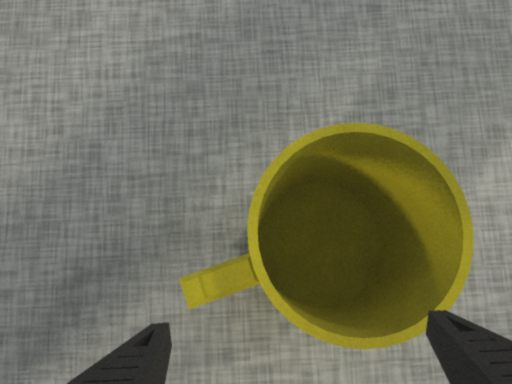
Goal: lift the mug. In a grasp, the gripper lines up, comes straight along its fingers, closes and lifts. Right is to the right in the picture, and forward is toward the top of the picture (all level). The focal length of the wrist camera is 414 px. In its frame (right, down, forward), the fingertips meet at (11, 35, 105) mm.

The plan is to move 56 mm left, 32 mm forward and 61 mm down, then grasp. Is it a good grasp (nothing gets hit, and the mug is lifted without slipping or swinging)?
No

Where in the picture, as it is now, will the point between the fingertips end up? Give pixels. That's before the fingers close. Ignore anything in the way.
(147, 223)

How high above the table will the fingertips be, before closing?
74 mm
